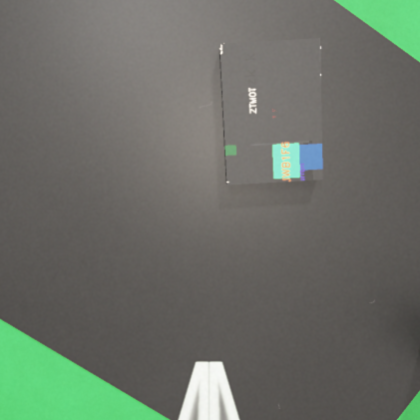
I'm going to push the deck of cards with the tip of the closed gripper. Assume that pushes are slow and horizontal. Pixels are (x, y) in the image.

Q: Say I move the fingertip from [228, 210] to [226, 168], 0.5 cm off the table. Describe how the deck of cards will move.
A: It slides, and turns clockwise by about 10° (seen from above).
